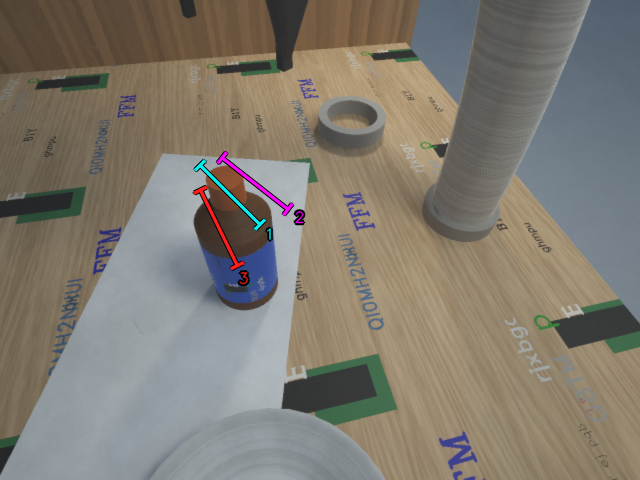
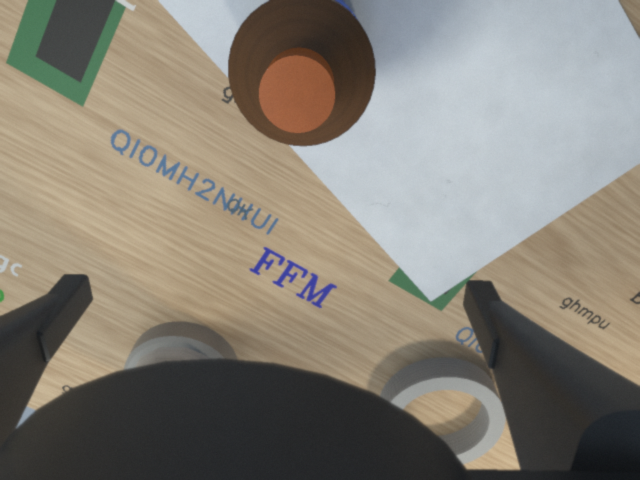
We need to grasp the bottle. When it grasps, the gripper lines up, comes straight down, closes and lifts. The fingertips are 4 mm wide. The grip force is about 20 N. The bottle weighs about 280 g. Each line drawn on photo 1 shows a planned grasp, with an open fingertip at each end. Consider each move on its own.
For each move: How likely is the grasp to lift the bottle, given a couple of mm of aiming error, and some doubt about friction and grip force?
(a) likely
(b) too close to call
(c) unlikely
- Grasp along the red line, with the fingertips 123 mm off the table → c
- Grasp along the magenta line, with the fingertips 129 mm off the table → c
